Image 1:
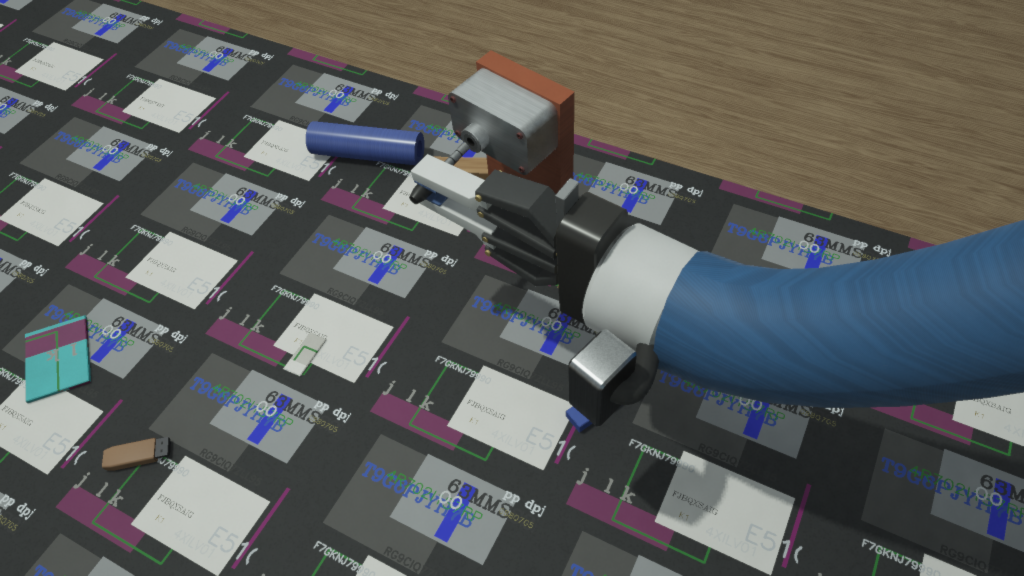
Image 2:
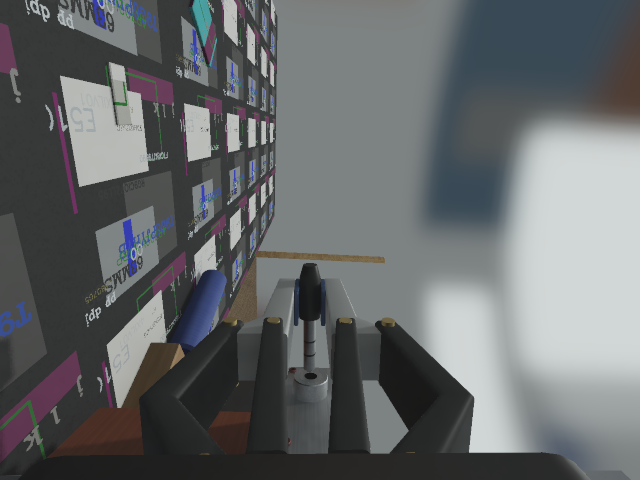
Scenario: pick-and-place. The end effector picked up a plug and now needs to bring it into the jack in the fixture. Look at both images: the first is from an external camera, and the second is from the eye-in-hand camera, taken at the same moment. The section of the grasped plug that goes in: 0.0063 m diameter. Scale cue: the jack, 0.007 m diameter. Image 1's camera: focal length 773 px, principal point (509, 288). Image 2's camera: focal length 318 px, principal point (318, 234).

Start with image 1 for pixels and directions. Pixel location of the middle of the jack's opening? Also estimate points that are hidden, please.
(470, 141)
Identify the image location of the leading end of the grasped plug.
(466, 145)
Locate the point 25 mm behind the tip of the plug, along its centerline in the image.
(444, 168)
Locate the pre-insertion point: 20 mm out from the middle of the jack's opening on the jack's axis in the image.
(450, 158)
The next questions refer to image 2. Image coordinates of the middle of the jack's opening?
(310, 376)
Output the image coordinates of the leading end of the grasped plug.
(309, 369)
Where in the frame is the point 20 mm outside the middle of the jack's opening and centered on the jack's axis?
(312, 340)
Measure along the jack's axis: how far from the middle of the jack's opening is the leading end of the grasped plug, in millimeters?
4 mm
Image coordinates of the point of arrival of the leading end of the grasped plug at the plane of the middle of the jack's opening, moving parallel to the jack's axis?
(308, 375)
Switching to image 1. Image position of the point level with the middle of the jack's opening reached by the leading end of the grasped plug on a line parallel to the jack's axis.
(470, 142)
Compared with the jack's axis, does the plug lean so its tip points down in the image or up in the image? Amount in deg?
5° up
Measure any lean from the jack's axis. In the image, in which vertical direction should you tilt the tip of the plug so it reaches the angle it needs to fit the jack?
Down
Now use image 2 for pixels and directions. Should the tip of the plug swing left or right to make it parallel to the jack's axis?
Left
